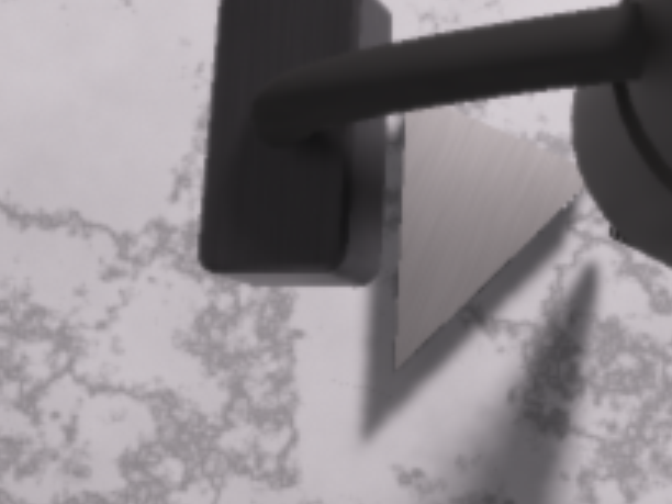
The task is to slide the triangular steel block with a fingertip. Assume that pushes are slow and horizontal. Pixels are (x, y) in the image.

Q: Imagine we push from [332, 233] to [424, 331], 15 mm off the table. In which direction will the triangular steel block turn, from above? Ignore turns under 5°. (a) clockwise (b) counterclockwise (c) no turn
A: b
